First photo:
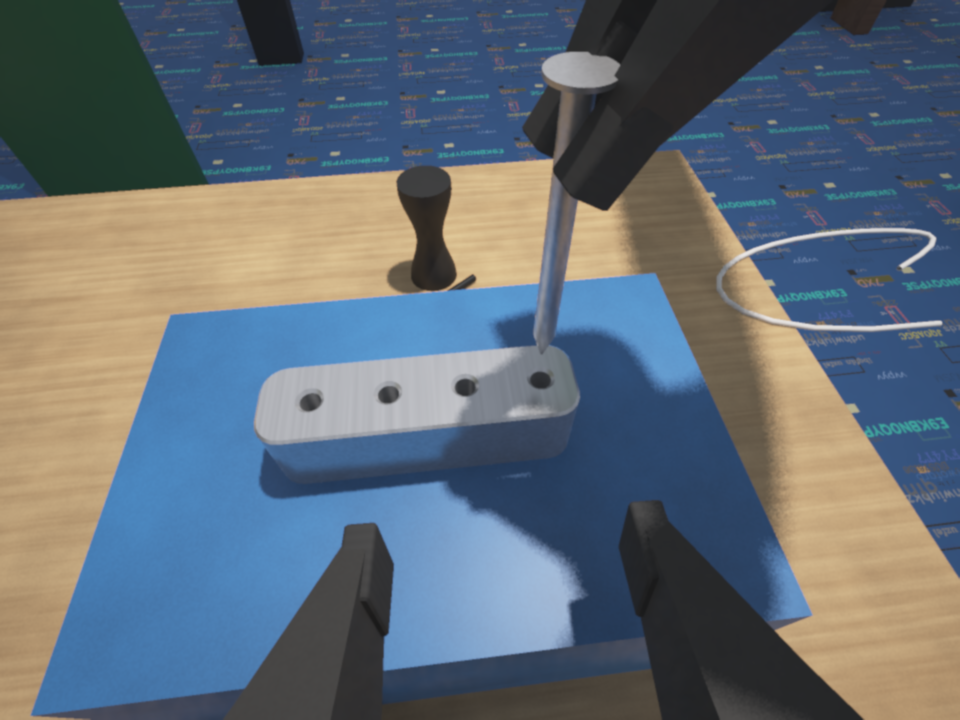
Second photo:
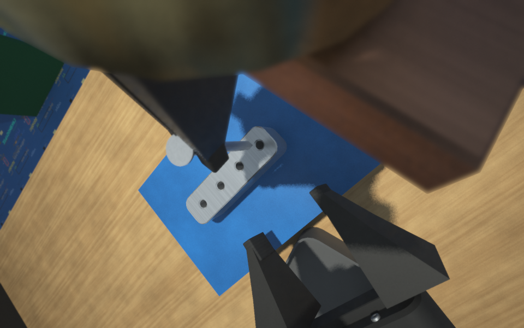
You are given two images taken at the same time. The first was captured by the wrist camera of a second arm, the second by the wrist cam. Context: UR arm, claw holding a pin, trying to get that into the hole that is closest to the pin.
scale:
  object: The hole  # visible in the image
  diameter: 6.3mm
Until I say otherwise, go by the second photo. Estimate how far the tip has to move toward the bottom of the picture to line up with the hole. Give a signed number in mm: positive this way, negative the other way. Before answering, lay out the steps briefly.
Tip at [252, 145], hole at [259, 145]
Gap along the axis ≈ 10.8 mm
Pushed straight in, it lands at [257, 144]
Its miss has a component of 0.4 px toward the top of the picture
Scale that way ≈ 1.4 px/mm
Offset = 0.4 / 1.4 = 0.3 mm
Answer: 0.3
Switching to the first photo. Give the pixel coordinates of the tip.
[541, 353]
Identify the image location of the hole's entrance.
[540, 377]
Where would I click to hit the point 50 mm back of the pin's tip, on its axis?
[563, 202]
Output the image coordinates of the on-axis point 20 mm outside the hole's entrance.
[547, 334]
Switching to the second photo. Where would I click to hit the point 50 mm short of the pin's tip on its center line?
[213, 147]
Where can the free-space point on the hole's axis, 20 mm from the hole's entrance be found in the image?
[248, 145]
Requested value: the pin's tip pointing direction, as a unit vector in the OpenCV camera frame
[0.34, -0.10, 0.93]
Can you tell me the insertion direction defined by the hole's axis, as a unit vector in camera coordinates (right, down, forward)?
[0.34, -0.10, 0.93]
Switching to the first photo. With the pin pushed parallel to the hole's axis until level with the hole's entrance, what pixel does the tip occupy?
[538, 375]
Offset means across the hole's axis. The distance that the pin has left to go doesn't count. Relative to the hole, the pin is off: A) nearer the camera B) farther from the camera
B
